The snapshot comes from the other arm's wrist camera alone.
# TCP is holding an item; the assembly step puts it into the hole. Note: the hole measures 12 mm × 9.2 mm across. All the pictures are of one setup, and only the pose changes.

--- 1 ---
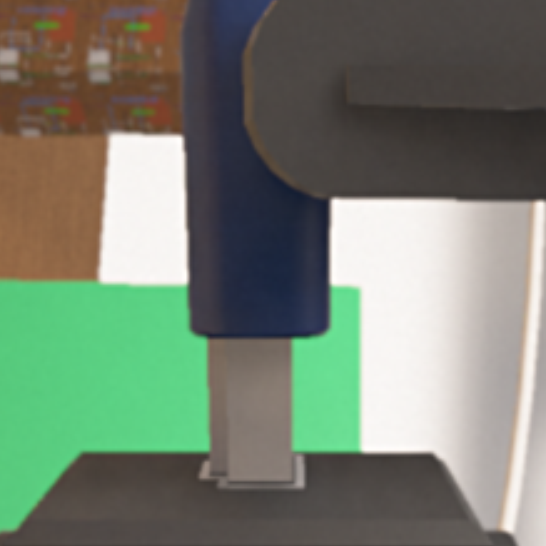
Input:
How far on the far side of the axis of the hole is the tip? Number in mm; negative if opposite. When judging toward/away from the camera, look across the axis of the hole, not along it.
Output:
0.0
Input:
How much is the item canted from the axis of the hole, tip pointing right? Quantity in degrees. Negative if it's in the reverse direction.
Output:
0.0

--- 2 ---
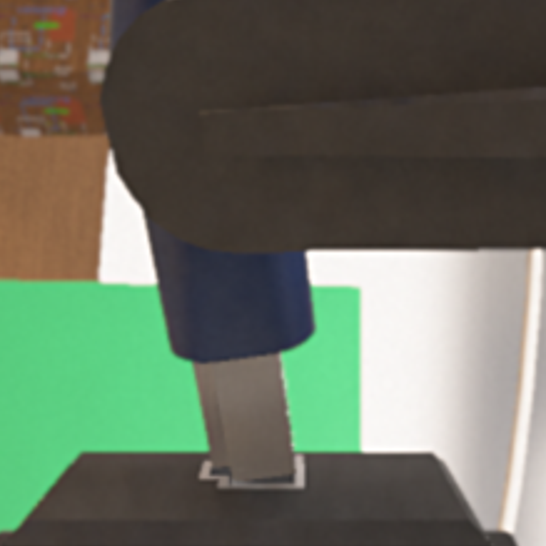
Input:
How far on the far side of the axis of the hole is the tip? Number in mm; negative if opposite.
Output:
0.0
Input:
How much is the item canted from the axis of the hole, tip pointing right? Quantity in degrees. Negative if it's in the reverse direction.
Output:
+7.4

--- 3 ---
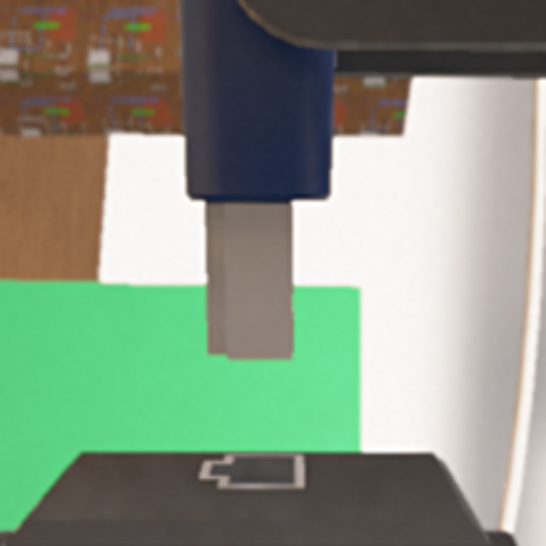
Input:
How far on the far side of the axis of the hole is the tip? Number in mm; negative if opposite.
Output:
0.0
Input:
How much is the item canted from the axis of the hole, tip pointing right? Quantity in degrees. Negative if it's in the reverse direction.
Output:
0.0
